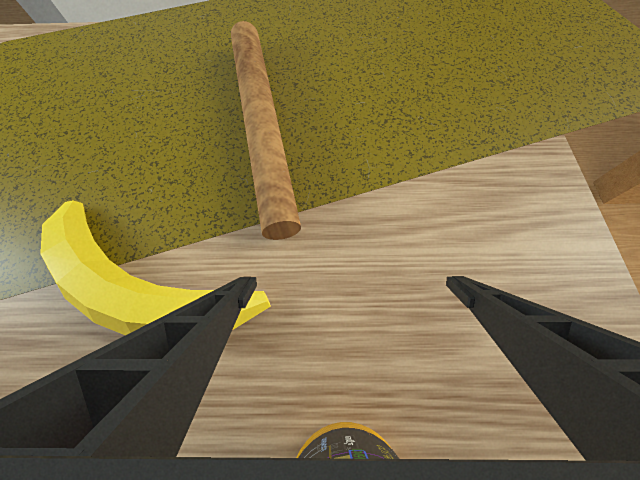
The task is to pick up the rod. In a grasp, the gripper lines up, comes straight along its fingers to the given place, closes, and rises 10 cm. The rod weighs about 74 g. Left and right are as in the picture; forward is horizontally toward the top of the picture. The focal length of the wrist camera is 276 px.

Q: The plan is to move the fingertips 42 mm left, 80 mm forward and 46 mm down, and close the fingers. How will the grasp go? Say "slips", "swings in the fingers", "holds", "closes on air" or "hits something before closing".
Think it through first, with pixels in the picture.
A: Open fingertips: (221, 183) and (333, 182)
Their height above the table: 29 mm
Way in: clear.
Between the pads: nothing. They close 1 mm to the side of it.
Answer: closes on air
